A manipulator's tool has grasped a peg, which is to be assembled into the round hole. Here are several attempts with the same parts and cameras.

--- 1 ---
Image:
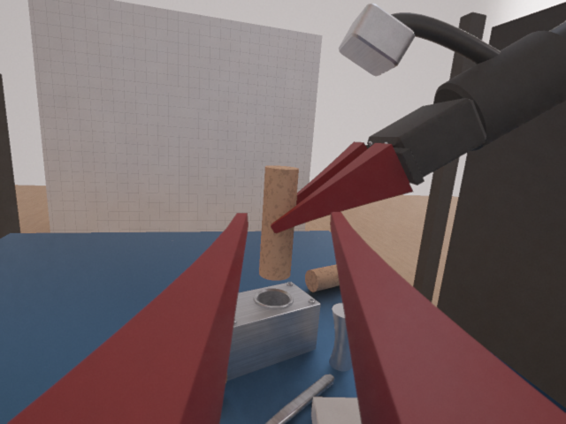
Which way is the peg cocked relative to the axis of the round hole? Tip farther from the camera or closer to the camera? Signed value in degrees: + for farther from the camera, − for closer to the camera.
0
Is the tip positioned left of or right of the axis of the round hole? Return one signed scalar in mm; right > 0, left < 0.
-0.5
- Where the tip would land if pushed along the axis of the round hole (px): (273, 296)
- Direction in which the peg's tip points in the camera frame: [-0.07, 0.97, 0.23]

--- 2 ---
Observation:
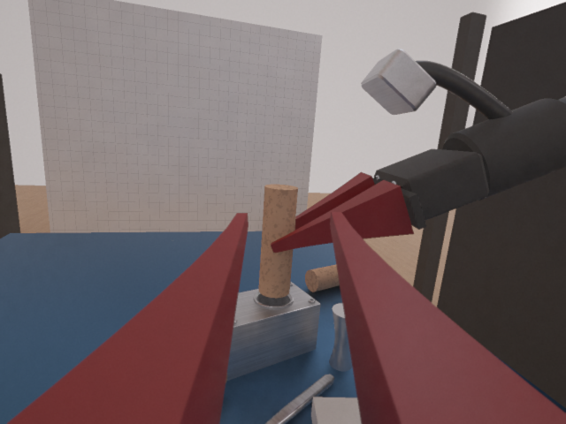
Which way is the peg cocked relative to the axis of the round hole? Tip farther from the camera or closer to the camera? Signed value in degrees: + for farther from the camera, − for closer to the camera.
0
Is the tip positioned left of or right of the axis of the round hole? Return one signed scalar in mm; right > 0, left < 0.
0.0
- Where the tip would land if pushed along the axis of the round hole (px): (273, 296)
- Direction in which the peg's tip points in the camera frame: [-0.07, 0.97, 0.23]

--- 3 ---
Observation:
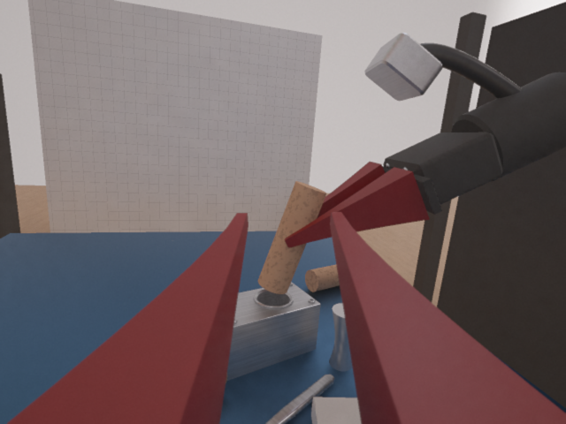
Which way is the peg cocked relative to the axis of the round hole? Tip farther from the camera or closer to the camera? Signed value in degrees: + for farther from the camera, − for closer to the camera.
-2
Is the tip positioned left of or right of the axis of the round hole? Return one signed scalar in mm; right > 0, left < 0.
-1.5
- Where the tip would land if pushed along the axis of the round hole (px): (271, 297)
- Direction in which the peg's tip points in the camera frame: [-0.35, 0.92, 0.18]

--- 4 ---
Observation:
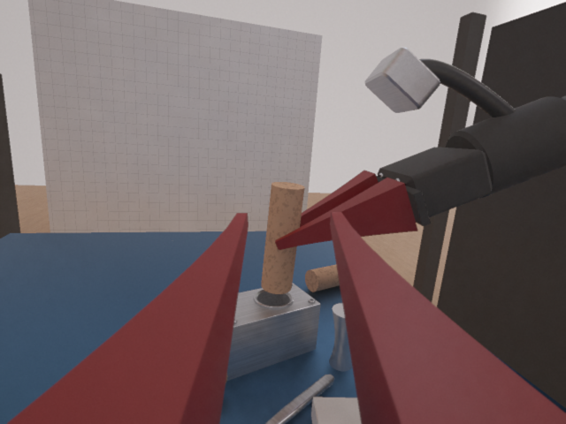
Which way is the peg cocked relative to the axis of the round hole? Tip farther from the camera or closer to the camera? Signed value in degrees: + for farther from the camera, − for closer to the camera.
3
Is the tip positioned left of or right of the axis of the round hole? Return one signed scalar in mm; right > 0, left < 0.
1.6
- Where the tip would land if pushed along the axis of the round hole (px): (275, 294)
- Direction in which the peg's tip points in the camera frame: [-0.11, 0.95, 0.28]
